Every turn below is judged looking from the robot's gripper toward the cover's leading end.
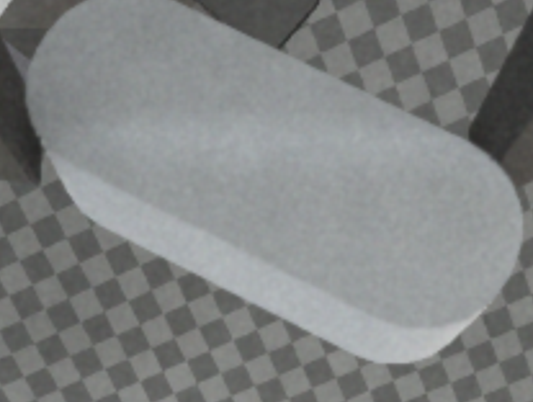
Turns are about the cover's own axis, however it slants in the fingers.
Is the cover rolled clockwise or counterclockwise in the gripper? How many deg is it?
clockwise, 27 deg
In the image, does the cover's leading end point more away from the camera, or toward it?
away
